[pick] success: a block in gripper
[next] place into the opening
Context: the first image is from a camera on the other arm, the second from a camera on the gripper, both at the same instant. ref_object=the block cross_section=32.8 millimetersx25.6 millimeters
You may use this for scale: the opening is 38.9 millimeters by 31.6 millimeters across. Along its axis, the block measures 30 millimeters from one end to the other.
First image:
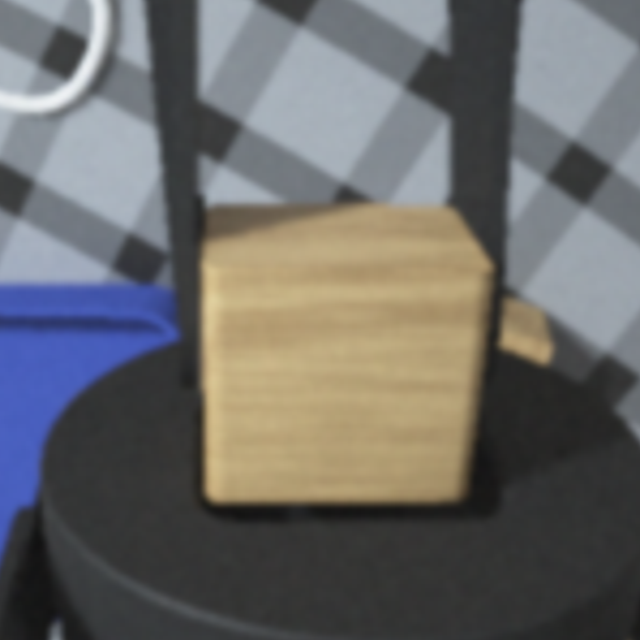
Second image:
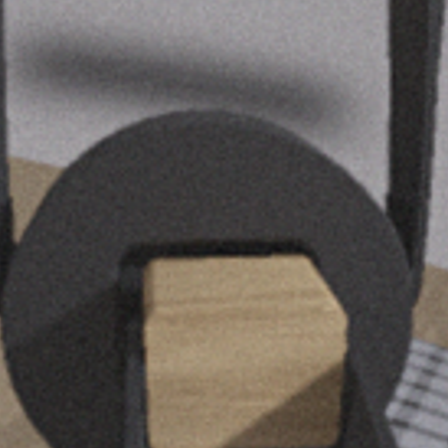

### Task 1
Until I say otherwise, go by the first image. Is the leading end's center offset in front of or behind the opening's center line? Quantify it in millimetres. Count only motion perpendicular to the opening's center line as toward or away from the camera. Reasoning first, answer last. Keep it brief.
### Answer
The first image: leading end at (330, 450), opening at (347, 451)
The second image: leading end at (228, 319), opening at (216, 320)
Let g be the gap along the axis, d the offset away from the first image's camera, and s the offset to the right in the first image
s ≈ -2.3 mm
In the first image it looks 0.0 mm out along the axis: 0.87 g + 0.49 d = 0.0
In the second image it looks 0.4 mm out along the axis: 0.36 g + 0.88 d - 0.32 s = 0.4
Solving: g = 0.3 mm, d = -0.5 mm
Final answer: in front, 0.5 mm
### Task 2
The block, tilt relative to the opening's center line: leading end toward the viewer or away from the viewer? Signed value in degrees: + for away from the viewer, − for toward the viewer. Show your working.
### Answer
If it were straight, the block would be seen about 60° from end-on
It's seen about 60° from end-on
Its tail end leans 60 - 60 = 0°
Final answer: 0
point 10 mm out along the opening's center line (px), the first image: (351, 383)
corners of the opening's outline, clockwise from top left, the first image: (203, 398), (466, 397), (515, 515), (200, 518)
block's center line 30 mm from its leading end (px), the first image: (340, 234)
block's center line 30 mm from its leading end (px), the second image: (246, 382)
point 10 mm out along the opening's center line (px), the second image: (221, 339)
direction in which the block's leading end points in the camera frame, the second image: [-0.01, -0.40, 0.91]
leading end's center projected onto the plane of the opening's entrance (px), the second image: (228, 319)
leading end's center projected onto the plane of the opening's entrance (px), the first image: (330, 452)
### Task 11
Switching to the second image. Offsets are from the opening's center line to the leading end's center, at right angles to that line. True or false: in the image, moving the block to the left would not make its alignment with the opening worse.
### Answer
True
